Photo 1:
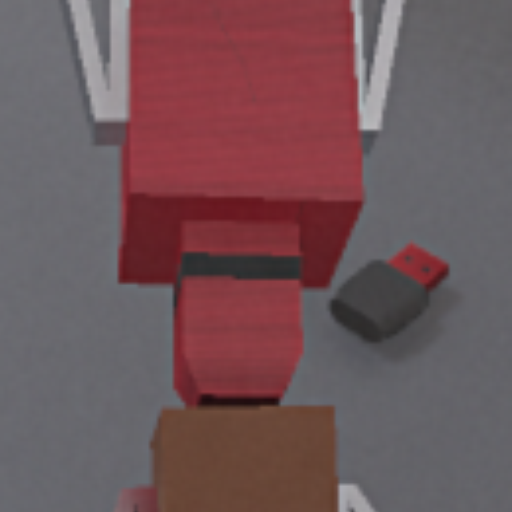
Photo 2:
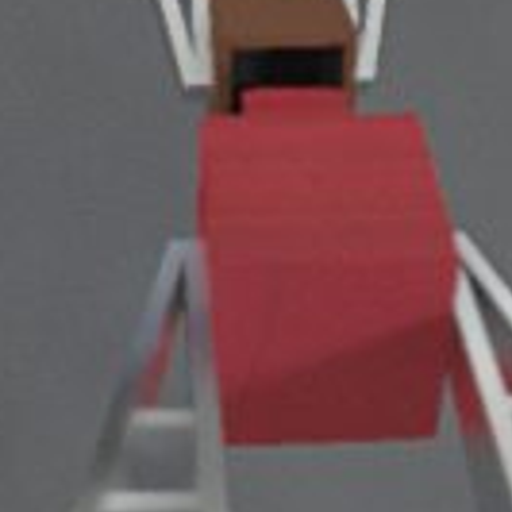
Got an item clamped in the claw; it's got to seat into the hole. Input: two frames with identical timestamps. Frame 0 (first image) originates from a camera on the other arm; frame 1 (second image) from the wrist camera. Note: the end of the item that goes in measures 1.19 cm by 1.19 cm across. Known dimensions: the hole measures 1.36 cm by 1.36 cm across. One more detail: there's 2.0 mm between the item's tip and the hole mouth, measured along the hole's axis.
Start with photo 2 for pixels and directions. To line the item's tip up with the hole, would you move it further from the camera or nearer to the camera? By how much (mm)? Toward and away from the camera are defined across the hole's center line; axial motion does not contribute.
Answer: nearer, 1.5 mm
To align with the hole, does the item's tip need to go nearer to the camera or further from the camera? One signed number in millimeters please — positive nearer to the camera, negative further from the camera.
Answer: 1.5
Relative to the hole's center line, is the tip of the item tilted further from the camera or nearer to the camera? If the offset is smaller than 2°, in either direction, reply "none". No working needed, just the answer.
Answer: nearer
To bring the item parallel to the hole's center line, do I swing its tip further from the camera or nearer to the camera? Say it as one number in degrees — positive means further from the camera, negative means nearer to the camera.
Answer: 4.9
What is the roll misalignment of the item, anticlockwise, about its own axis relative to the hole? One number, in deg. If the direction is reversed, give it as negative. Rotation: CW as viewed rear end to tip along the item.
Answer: 0.0
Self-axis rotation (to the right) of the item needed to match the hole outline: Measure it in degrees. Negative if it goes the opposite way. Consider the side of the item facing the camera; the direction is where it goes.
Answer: 0.0
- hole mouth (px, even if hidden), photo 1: [238, 424]
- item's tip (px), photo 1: [236, 407]
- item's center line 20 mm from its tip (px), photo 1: [234, 226]
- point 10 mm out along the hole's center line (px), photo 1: [235, 327]
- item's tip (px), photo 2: [289, 117]
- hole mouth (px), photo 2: [287, 98]
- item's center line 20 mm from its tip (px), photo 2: [306, 217]
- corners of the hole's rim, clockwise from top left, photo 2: [230, 48], [345, 44], [340, 146], [229, 151]
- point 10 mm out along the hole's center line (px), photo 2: [298, 137]
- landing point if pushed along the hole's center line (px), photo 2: [286, 110]
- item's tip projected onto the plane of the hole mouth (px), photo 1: [236, 427]
